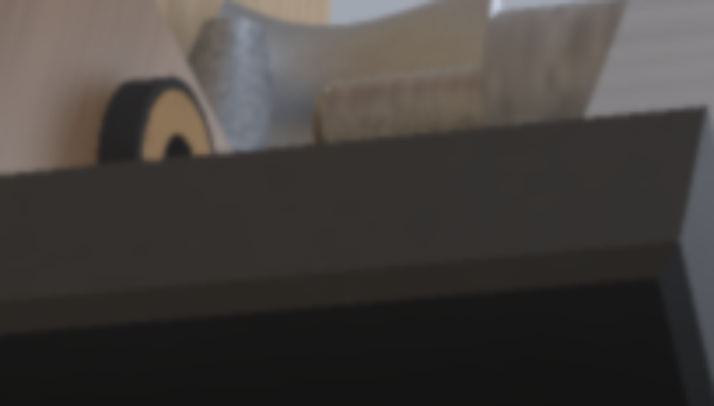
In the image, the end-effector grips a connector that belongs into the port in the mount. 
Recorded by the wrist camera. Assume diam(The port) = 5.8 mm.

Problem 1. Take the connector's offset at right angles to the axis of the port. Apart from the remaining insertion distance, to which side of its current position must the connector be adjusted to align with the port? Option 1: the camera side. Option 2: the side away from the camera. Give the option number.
2
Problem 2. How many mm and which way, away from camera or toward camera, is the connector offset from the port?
1.2 mm toward the camera.
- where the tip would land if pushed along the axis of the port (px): [169, 147]
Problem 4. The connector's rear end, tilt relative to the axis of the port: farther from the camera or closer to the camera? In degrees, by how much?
0°
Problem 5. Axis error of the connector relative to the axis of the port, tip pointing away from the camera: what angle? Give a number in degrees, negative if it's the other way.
0
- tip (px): [324, 130]
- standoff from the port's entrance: 9.4 mm
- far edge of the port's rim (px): [198, 180]
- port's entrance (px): [179, 183]
